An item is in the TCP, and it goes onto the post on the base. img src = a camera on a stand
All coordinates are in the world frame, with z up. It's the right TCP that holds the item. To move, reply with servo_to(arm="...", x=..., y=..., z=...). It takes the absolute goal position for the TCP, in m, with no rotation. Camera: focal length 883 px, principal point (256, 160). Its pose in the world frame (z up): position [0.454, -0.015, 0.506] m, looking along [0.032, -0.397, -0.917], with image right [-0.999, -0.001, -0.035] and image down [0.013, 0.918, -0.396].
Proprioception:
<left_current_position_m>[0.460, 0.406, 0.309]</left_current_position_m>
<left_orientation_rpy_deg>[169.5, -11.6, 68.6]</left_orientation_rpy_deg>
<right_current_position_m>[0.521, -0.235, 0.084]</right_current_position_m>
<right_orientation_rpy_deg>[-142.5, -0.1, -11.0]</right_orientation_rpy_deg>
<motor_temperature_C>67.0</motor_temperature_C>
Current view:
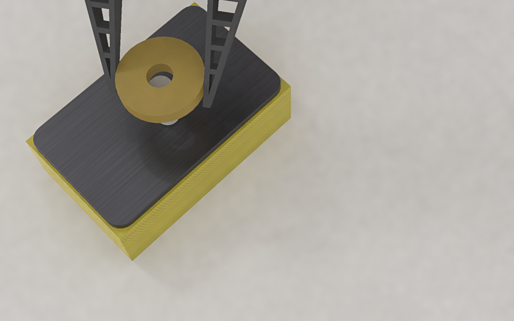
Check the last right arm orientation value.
[-142.5, -0.1, -11.0]
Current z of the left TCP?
0.309 m
